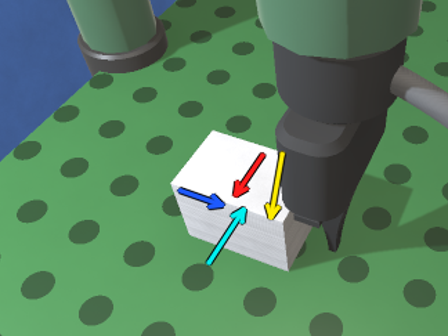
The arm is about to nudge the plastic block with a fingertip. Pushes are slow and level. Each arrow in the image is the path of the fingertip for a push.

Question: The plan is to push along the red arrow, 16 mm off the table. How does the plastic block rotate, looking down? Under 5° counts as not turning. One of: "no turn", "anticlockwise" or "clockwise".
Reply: anticlockwise
